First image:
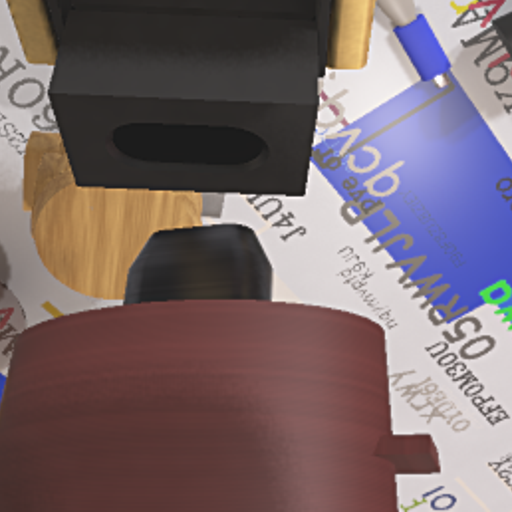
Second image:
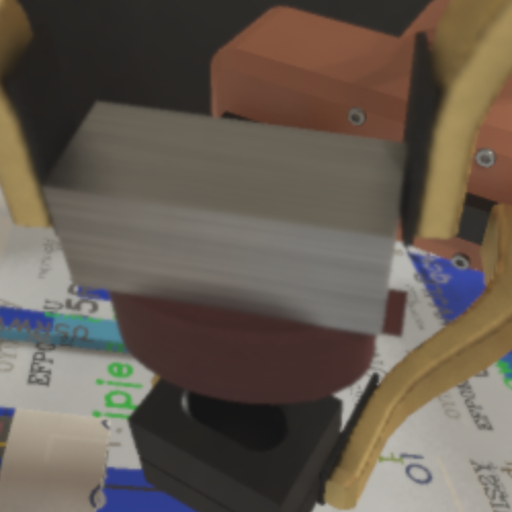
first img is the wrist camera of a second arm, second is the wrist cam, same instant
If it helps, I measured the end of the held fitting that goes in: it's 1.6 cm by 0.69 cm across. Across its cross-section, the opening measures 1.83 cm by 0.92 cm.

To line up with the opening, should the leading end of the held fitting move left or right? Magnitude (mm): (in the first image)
Left, 2.7 mm
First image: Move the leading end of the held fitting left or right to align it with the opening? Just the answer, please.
Left
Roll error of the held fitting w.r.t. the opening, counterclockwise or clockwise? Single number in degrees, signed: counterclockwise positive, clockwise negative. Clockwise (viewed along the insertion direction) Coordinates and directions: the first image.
18
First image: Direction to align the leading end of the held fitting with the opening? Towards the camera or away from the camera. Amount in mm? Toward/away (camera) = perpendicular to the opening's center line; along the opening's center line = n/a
Away, 0.7 mm
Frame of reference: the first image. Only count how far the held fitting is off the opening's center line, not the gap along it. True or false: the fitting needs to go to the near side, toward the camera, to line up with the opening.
False
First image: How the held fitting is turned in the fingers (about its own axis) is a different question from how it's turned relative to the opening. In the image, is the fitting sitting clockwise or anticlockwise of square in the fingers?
clockwise
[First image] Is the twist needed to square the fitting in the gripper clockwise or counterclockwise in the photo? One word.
counterclockwise
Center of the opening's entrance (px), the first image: [187, 149]
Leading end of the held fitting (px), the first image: [202, 237]
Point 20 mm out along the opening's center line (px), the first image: [169, 315]
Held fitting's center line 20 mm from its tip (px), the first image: [184, 438]
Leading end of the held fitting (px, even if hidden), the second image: [248, 377]
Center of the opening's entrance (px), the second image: [236, 409]
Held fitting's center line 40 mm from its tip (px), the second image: [233, 197]
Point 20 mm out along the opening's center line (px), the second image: [228, 340]
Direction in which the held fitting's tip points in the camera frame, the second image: [-0.01, 0.72, 0.69]
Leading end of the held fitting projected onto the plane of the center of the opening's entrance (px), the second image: [251, 414]
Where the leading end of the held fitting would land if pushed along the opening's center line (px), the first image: [210, 148]
